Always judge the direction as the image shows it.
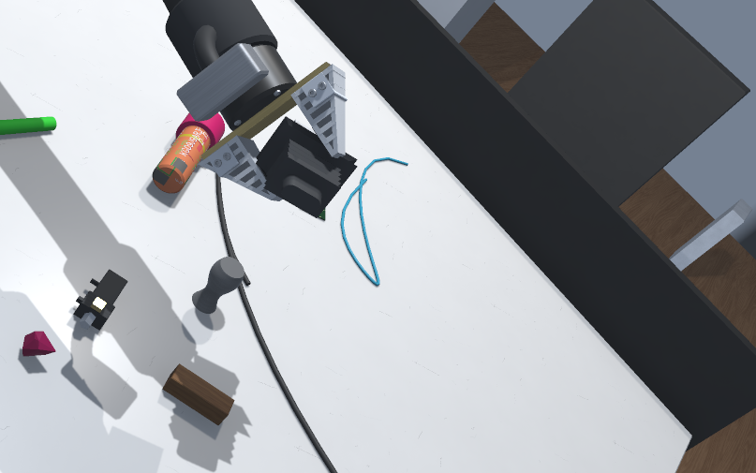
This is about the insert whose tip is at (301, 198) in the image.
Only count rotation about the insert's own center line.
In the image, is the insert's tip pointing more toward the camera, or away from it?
Toward
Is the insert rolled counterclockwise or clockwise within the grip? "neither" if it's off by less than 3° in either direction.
Counterclockwise
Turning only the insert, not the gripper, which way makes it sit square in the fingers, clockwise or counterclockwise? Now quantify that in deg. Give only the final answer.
19° clockwise
